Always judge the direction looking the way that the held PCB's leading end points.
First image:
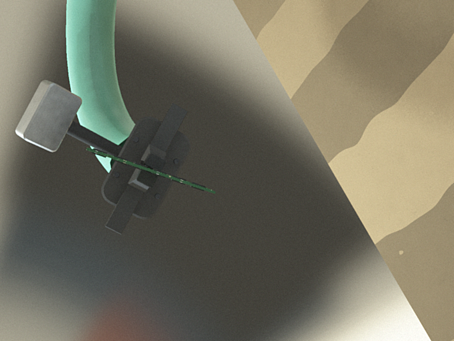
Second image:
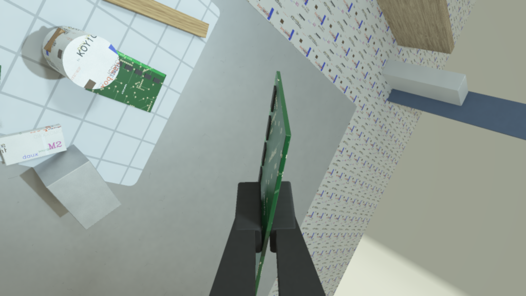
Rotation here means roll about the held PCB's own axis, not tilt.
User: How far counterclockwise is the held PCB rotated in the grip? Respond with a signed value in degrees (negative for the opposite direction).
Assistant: -9
